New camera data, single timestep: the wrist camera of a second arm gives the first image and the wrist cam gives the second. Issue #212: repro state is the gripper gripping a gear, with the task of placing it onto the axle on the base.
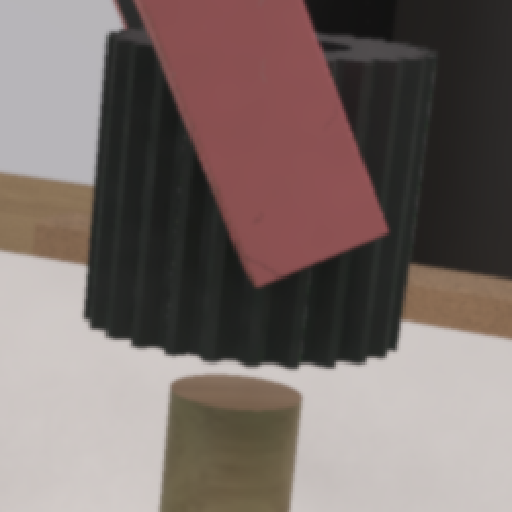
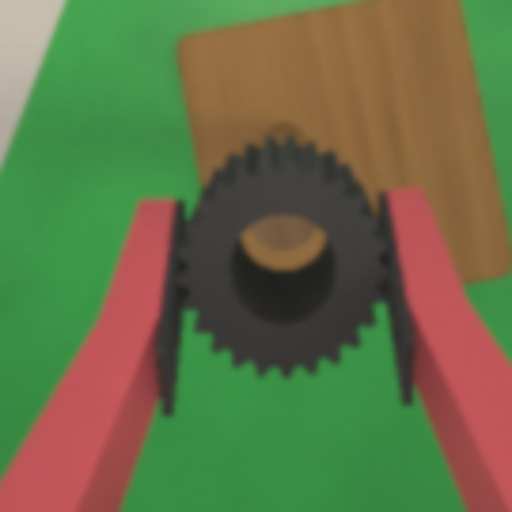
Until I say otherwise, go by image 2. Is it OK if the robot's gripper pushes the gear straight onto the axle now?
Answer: Yes. It's lined up and straight, so push it straight on.
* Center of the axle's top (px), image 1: (235, 391)
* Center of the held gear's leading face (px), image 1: (238, 327)
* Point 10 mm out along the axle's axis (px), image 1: (248, 269)
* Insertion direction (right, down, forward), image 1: [-0.03, 0.96, 0.29]
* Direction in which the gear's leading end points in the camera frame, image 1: [-0.04, 0.96, 0.29]
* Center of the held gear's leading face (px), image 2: (283, 224)
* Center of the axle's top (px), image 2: (283, 213)
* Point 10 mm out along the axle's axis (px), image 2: (283, 230)
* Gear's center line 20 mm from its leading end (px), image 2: (283, 263)
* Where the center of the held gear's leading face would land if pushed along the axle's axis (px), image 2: (283, 215)
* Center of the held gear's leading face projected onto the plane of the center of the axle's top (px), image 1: (232, 391)
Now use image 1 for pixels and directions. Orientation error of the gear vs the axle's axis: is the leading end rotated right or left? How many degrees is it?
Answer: Left, 0.4°
